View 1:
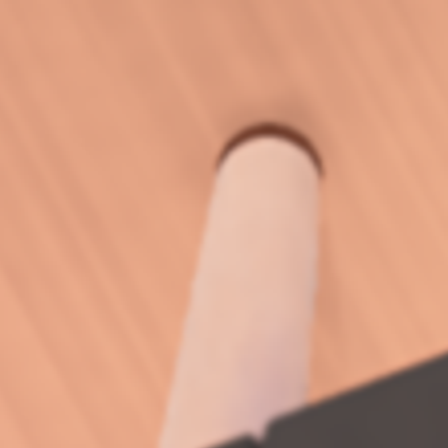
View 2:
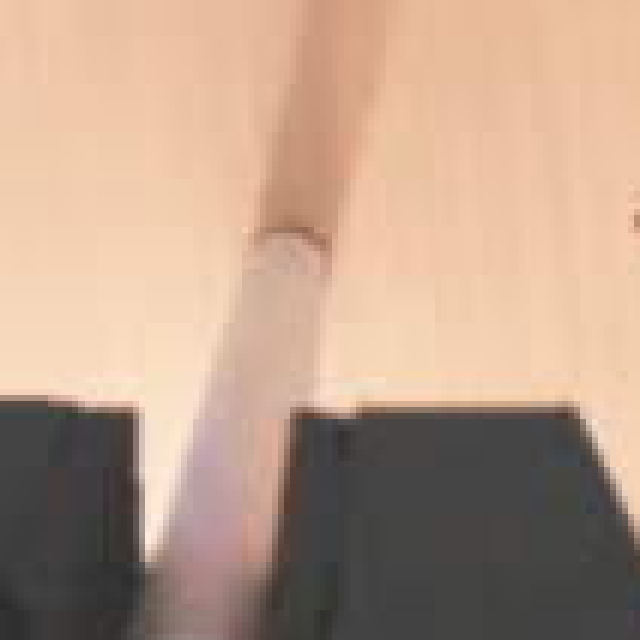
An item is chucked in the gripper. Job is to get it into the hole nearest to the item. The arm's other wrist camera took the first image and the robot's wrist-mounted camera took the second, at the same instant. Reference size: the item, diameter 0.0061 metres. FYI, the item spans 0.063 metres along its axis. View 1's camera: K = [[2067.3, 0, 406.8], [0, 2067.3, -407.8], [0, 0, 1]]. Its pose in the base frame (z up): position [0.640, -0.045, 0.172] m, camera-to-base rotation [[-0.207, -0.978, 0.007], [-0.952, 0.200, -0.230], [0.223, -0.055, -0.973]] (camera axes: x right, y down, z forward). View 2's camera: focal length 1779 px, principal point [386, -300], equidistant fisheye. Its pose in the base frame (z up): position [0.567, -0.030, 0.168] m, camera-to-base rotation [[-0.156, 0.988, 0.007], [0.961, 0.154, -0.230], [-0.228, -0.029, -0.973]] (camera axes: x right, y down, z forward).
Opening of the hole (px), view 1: [269, 175]
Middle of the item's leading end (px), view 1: [267, 190]
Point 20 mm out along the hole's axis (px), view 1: [250, 312]
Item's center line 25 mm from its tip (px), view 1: [242, 378]
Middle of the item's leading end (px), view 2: [286, 273]
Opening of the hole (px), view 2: [288, 266]
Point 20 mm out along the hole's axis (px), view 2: [270, 349]
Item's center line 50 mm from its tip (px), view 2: [222, 570]
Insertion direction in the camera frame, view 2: [0.00, 0.06, 1.00]
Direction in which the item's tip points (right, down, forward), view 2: [0.00, 0.06, 1.00]
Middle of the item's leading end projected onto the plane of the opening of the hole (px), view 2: [287, 265]
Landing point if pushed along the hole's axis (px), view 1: [269, 176]
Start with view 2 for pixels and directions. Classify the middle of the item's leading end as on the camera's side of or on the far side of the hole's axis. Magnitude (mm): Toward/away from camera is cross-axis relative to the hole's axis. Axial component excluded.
Camera's side, 0.1 mm
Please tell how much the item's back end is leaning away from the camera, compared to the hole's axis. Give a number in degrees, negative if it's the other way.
0
